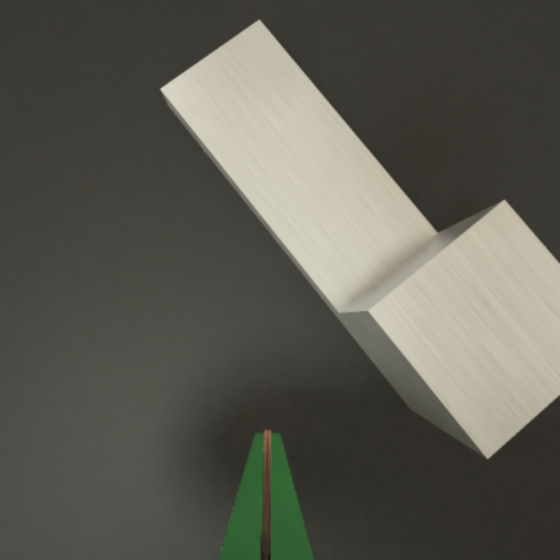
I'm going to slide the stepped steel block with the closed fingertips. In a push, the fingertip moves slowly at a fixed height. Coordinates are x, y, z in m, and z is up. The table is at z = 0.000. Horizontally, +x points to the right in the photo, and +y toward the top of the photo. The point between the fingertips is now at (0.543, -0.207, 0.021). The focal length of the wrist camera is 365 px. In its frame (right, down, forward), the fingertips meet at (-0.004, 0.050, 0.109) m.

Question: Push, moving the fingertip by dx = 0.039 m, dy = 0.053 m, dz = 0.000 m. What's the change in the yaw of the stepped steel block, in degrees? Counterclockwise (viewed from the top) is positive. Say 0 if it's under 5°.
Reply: 0

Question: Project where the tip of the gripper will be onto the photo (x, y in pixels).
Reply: (390, 272)

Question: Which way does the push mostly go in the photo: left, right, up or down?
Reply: up

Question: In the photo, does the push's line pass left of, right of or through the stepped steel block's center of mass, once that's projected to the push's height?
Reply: Through it
